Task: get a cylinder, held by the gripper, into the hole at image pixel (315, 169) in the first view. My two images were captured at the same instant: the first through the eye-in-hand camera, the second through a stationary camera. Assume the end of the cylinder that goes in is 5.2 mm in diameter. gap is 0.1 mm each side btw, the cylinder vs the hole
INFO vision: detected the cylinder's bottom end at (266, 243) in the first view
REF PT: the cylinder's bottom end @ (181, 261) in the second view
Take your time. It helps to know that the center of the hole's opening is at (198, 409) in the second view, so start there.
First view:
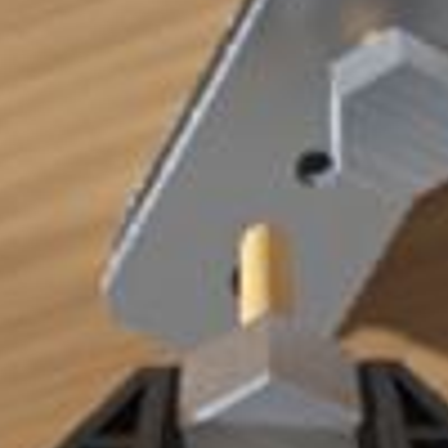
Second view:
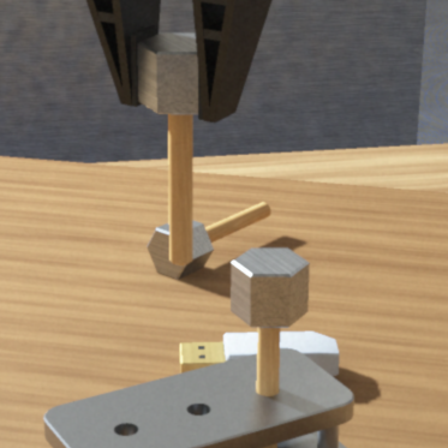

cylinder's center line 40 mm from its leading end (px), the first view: (270, 416)
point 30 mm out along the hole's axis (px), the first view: (323, 257)
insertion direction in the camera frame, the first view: [-0.02, -0.27, 0.96]
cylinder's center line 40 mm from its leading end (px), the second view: (180, 86)
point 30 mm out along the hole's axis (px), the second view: (198, 290)
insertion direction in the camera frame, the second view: [0.00, 0.90, 0.44]
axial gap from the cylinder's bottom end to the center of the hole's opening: 34 mm
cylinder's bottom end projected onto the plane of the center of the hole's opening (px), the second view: (182, 395)
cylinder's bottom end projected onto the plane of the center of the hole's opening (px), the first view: (265, 146)
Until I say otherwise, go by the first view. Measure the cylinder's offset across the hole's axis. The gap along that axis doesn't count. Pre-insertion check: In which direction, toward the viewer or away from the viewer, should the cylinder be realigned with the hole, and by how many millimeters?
Away from the viewer, 4 mm
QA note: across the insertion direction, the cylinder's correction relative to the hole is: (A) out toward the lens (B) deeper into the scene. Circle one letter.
B
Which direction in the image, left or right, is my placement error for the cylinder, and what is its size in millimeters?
Left, 6 mm
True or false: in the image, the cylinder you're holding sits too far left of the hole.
True
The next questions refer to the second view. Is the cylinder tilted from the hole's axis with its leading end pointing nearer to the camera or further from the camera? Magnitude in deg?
0°
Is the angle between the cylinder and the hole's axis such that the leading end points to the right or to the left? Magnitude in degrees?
0°
